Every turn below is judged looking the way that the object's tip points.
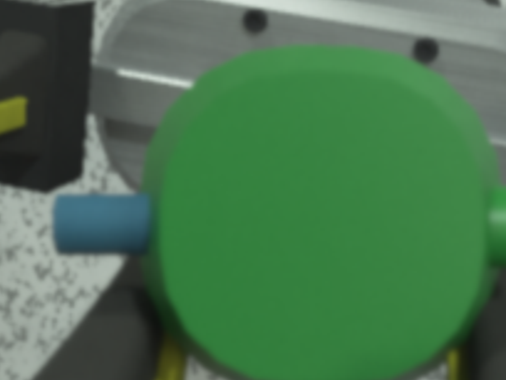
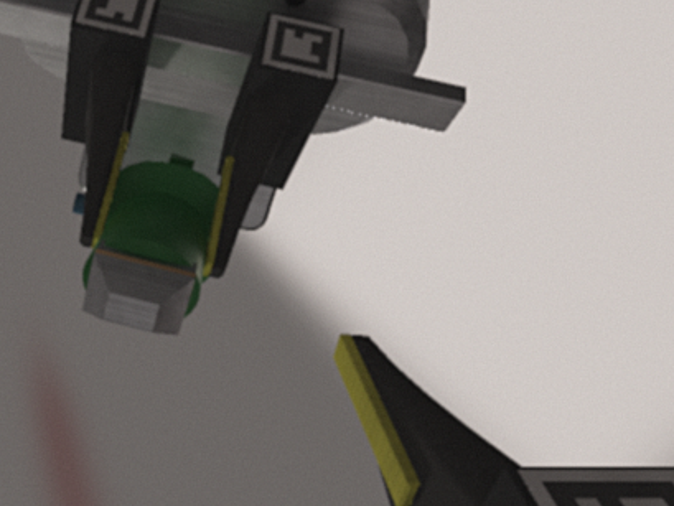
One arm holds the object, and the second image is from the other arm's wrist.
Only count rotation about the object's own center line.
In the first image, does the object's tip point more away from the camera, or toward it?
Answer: away
